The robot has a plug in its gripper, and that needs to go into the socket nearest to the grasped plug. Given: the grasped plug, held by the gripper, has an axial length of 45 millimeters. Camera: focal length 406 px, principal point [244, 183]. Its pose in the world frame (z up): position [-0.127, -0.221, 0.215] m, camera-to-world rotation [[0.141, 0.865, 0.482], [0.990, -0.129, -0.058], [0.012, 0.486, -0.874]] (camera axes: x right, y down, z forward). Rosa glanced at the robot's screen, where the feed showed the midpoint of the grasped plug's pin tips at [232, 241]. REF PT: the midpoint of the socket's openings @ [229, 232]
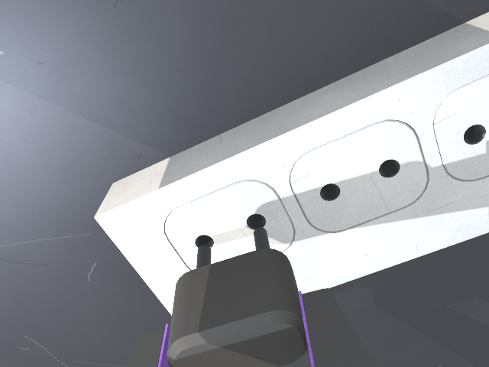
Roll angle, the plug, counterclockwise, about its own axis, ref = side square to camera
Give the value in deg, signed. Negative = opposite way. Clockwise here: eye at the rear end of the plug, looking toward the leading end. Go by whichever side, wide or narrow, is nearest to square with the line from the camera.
16
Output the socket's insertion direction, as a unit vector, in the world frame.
[0.00, 0.00, -1.00]
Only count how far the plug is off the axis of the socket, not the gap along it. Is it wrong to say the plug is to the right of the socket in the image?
No
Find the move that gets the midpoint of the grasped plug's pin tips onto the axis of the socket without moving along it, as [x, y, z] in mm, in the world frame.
[-1.1, -0.6, 0.0]
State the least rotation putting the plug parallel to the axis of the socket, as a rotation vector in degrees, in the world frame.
[3, 2, 0]
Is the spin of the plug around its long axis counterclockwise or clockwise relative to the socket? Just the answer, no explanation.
clockwise
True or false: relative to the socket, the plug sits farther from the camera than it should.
True
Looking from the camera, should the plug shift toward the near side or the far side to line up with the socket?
Near side
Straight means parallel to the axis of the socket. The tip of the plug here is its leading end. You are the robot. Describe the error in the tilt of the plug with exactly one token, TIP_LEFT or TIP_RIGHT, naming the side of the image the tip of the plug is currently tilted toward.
TIP_LEFT
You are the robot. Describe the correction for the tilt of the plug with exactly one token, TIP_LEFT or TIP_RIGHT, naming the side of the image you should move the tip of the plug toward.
TIP_RIGHT
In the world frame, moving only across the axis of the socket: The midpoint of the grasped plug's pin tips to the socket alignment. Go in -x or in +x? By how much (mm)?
-x, 1.1 mm
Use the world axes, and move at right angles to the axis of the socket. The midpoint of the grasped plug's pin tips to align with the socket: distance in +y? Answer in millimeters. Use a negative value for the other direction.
-0.6
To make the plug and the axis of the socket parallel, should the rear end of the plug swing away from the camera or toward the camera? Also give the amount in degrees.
away, 3°
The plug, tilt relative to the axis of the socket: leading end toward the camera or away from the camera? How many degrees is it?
away, 3°
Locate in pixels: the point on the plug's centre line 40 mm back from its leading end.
[238, 338]
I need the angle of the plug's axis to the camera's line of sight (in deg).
35°
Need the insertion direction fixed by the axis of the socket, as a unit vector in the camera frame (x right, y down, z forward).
[-0.01, -0.49, 0.87]
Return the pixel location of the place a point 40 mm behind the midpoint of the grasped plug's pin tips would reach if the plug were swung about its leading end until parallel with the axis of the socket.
[229, 344]
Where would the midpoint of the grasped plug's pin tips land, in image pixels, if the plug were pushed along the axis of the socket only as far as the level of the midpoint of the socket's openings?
[232, 234]
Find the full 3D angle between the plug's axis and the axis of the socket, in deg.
4°
